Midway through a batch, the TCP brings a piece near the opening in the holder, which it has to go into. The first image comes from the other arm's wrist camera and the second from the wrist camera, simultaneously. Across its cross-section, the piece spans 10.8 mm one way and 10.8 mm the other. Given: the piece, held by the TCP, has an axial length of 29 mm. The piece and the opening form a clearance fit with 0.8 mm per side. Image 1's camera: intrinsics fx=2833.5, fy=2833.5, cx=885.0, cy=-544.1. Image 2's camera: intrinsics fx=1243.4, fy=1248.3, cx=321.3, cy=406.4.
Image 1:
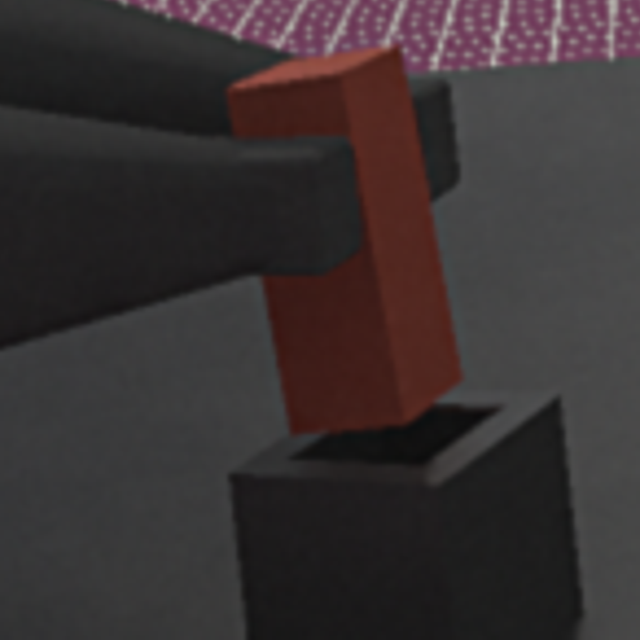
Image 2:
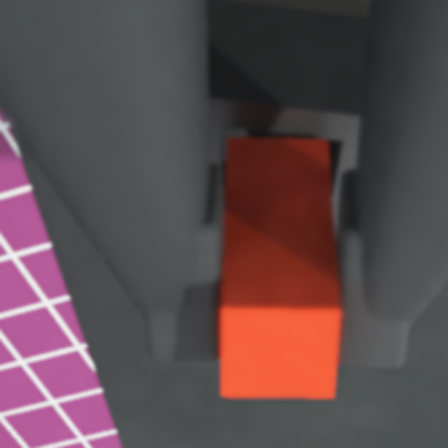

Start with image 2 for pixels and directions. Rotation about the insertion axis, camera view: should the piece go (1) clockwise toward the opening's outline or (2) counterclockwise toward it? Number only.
1
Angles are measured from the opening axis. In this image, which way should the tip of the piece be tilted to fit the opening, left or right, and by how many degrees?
Right, 1.7 degrees
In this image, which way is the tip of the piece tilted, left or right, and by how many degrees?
Left, 1.7 degrees
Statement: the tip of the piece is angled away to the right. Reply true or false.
false
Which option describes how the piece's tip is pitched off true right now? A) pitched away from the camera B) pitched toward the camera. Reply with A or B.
A
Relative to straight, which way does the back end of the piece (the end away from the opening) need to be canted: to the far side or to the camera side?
Far side
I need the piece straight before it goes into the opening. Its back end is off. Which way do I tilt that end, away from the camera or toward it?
Away from the camera.
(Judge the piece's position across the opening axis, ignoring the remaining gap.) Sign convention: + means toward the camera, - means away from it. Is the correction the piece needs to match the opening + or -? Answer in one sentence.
The correction is -.
